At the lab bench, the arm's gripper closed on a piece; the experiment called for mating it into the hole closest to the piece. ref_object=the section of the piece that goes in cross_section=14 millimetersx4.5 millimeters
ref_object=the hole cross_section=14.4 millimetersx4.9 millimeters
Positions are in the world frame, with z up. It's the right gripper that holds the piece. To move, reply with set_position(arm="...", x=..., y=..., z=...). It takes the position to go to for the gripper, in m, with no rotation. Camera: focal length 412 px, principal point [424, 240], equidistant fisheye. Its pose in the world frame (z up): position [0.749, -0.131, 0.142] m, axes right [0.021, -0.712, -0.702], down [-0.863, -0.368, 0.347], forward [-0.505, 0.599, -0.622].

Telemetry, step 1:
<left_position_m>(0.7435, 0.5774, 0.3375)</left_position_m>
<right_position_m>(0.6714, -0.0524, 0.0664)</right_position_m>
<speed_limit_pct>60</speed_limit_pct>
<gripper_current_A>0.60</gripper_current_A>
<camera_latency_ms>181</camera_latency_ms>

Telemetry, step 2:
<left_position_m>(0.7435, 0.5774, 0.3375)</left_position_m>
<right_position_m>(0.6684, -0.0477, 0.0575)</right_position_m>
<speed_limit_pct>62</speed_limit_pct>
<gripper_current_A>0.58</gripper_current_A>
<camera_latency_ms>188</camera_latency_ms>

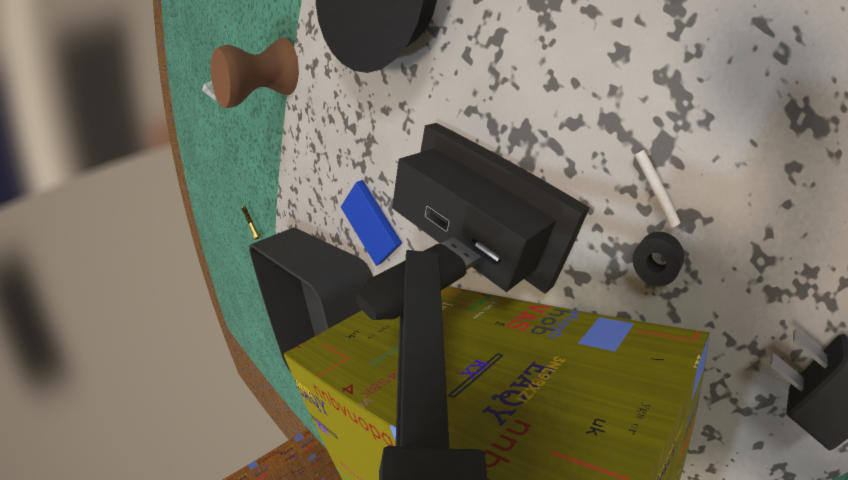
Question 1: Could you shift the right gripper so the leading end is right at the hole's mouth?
set_position(arm="right", x=0.6675, y=-0.0529, z=0.0521)
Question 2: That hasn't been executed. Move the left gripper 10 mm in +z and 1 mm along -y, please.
set_position(arm="left", x=0.7435, y=0.5764, z=0.3475)
